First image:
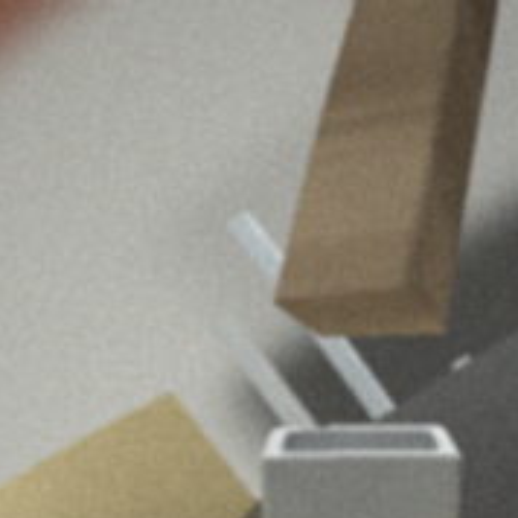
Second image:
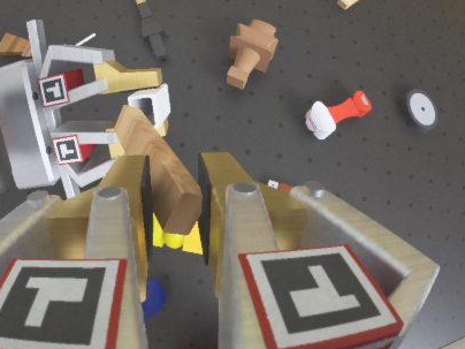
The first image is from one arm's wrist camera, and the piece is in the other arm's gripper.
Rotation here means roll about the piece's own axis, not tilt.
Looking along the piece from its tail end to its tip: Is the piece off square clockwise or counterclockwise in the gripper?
Clockwise
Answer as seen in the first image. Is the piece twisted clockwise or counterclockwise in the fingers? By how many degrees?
28 deg counterclockwise
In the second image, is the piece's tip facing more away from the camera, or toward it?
Away
